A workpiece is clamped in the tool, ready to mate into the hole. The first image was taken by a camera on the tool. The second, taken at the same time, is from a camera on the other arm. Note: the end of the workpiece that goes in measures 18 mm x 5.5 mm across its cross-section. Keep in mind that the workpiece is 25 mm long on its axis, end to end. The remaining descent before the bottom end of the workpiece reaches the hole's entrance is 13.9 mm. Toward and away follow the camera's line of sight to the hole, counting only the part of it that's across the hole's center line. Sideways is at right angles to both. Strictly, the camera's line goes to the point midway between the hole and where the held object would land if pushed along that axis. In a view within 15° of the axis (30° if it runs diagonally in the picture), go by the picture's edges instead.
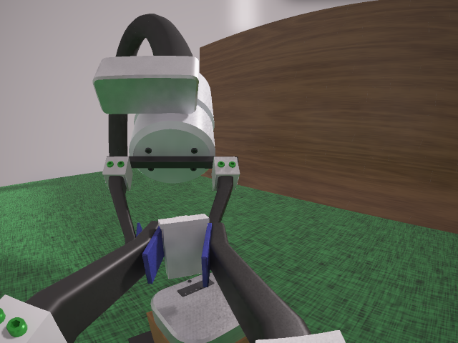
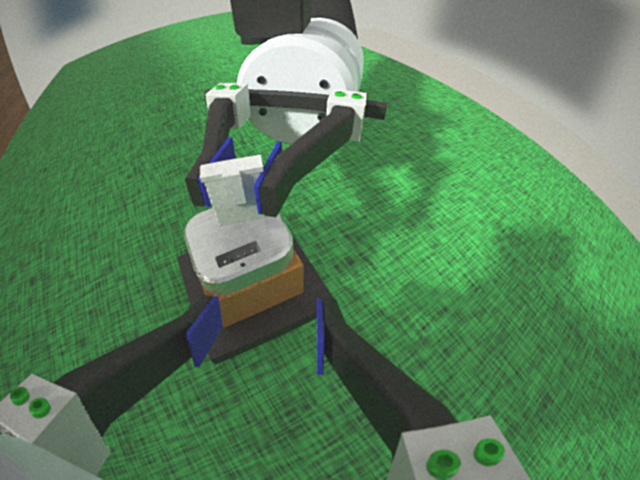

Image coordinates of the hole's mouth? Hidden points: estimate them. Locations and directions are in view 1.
(195, 287)

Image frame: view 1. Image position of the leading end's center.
(187, 272)

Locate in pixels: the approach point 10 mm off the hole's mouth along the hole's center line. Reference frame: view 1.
(194, 270)

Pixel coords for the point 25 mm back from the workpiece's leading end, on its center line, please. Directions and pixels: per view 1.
(183, 219)

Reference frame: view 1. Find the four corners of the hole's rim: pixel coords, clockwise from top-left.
(176, 290), (208, 277), (215, 283), (182, 297)

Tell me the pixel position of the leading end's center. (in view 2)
(242, 217)

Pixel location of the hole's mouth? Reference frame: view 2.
(237, 253)

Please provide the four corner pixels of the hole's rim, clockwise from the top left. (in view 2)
(214, 257), (256, 240), (261, 250), (218, 268)

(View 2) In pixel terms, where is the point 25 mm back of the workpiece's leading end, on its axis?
(230, 166)

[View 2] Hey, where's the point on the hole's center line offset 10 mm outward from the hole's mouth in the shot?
(233, 238)

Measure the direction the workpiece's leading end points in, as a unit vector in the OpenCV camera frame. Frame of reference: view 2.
[-0.04, 0.58, 0.81]

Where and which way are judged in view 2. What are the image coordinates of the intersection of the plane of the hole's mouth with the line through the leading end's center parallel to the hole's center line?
(247, 239)

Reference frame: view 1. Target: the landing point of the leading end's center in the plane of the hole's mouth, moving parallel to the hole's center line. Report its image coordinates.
(190, 296)

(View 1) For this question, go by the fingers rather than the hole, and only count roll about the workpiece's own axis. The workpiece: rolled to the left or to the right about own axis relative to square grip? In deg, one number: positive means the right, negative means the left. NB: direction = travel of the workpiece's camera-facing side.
+24

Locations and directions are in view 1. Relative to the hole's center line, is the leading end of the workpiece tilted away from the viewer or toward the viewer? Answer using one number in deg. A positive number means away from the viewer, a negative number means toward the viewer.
-3

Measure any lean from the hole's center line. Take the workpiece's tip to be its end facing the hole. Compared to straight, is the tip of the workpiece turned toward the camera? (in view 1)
Yes

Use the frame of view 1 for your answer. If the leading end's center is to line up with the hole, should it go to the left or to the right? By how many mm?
right, 3.1 mm

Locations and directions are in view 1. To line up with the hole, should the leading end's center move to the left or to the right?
right

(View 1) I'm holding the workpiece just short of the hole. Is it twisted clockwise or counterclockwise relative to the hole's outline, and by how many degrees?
Clockwise, 15 degrees.

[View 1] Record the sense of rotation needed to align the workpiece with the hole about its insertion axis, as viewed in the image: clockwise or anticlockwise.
anticlockwise

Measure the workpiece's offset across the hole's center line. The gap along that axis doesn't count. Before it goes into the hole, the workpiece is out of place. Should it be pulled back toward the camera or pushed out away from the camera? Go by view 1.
Pushed out
